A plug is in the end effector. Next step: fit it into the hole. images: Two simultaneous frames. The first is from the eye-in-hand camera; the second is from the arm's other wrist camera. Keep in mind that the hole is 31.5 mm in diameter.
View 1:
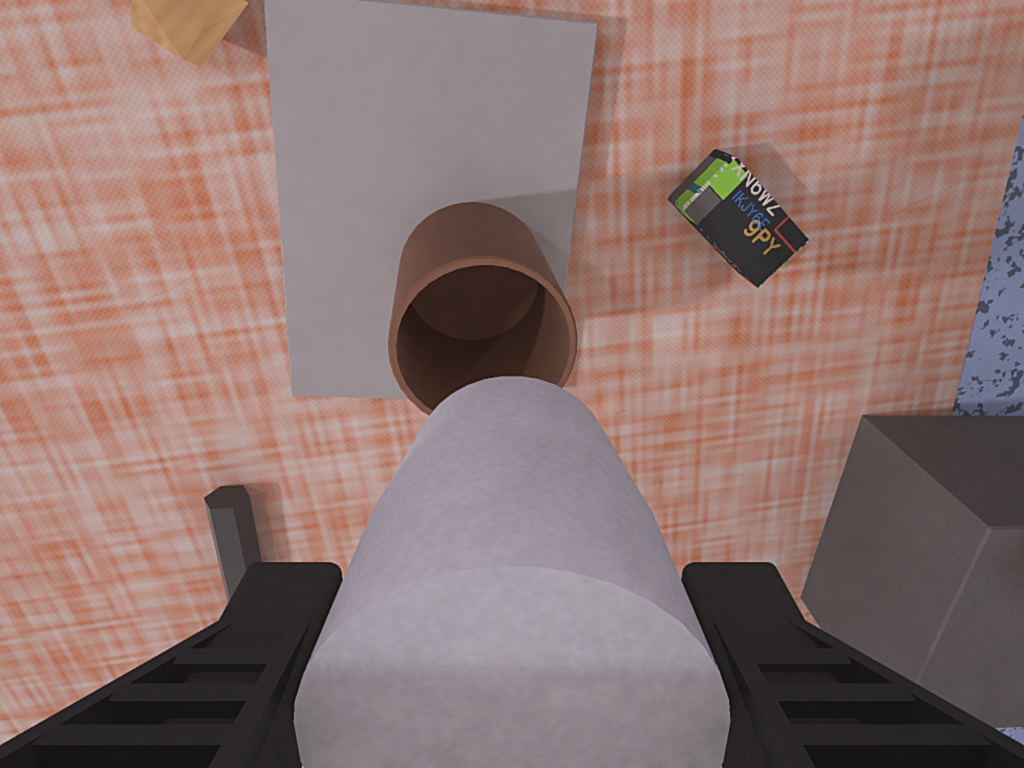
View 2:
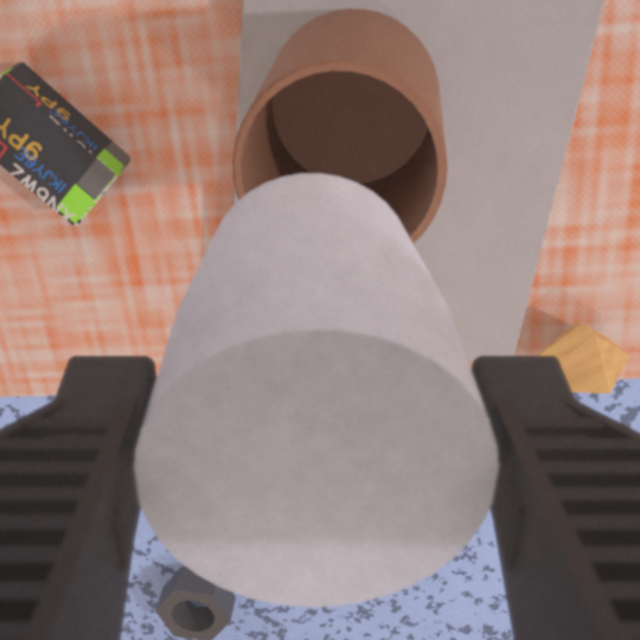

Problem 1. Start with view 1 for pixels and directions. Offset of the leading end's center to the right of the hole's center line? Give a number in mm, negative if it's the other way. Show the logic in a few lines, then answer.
Leading end at [512, 465], hole at [484, 349]
Gap along the axis ≈ 37.7 mm
Pushed straight in, it lands at [490, 349]
Its miss has a component of 6.4 px to the right
Scale that way ≈ 5.53 px/mm
Offset = 6.4 / 5.53 = 1.2 mm
So: 1.2
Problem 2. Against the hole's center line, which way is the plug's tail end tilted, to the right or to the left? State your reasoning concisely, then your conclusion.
Leading end at [512, 465]
30 mm back along its center line: [512, 634]
If it were straight, that would be at [545, 648]
The difference has a component of 30.4 px to the left
At about 10.95 px/mm, that's 30.4 / 10.95 = 2.8 mm
Its tail end leans asin(2.8 / 30) = 5° that way, so its leading end points to the right
So: left
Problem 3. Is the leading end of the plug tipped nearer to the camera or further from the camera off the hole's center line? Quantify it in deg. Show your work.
If it were straight, the plug would be seen about 34° from end-on
It's seen about 30° from end-on
Its tail end leans 34 - 30 = 4° nearer to the camera, so its leading end points further from the camera
So: further, 4 deg
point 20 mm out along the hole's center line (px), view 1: [492, 402]
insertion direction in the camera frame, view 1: [-0.10, -0.45, 0.89]
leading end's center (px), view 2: [310, 271]
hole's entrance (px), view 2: [338, 174]
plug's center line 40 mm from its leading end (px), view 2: [315, 478]
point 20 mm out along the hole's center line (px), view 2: [329, 220]
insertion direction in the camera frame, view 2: [0.10, -0.56, 0.82]
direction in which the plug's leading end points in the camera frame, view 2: [0.00, -0.62, 0.79]
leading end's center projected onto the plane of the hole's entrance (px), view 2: [331, 173]
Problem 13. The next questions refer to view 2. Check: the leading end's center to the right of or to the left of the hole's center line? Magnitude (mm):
left, 1.2 mm
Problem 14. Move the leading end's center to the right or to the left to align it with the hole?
right
